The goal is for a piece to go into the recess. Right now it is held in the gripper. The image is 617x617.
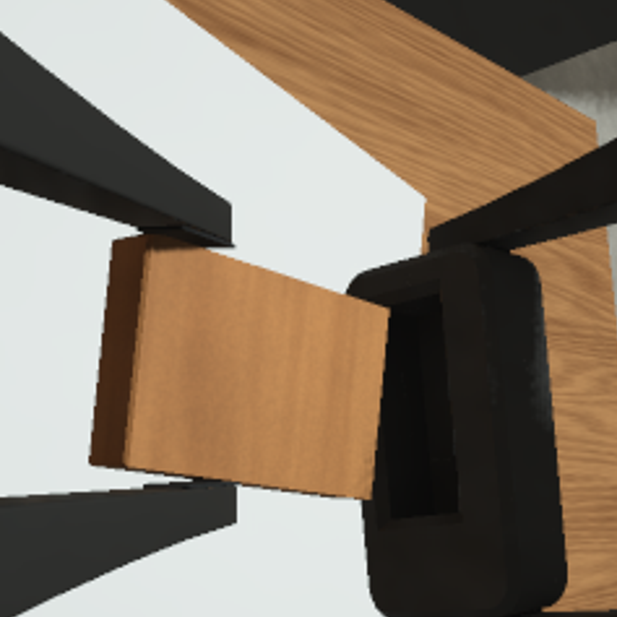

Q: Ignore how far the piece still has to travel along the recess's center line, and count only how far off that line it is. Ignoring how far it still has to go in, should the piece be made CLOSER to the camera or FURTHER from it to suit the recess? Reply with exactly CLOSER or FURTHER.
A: FURTHER
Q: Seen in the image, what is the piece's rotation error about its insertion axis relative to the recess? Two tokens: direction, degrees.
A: clockwise 7
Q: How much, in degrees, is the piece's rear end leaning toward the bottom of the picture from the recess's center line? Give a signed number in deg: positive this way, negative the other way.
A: -8
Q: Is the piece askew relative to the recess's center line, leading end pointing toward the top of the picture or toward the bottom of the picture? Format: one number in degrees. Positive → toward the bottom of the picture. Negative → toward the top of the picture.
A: 8
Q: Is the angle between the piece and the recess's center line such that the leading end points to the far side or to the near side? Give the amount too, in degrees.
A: 3 degrees to the near side
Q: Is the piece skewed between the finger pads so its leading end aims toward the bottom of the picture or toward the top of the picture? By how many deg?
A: 8 degrees down
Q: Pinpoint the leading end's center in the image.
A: [362, 405]
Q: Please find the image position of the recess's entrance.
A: [407, 408]
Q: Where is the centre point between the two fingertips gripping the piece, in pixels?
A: [216, 365]
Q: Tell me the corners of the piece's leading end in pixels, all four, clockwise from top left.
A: [353, 316], [388, 313], [371, 497], [336, 495]
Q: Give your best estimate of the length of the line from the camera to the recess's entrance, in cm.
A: 21.0 cm
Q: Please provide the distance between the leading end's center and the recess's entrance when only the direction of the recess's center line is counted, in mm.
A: 13.3
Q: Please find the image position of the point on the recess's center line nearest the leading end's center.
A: [355, 406]
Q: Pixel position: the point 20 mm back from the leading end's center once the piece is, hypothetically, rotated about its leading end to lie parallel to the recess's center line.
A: [272, 401]
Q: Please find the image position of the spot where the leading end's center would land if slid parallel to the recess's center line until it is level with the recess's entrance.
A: [413, 407]
